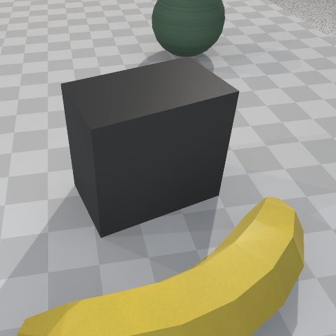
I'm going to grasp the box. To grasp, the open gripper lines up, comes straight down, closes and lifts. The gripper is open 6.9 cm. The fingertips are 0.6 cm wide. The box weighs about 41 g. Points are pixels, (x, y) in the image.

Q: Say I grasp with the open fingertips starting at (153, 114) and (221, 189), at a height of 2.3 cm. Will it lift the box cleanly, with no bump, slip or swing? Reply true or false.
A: true
